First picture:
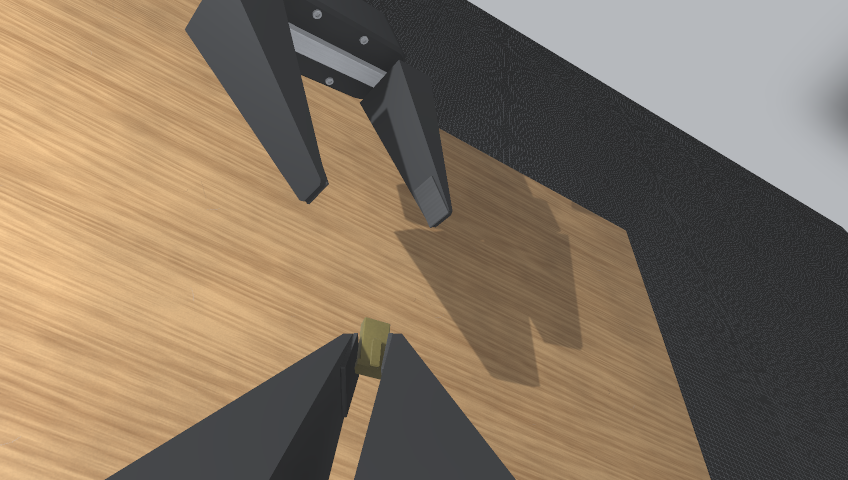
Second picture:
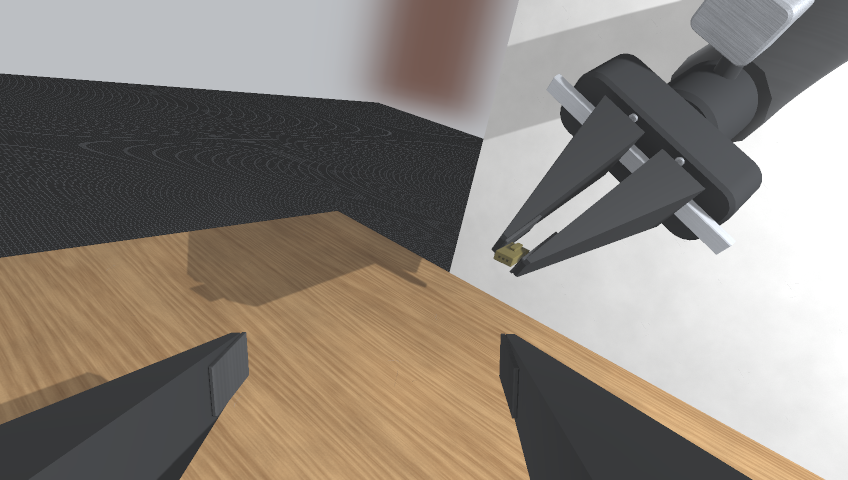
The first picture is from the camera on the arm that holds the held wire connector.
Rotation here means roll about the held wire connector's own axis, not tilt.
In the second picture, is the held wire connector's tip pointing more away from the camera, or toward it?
toward

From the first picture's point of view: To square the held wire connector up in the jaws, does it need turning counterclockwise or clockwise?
counterclockwise

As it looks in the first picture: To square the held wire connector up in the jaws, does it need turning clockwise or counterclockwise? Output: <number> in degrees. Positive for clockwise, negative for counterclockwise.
-23.7
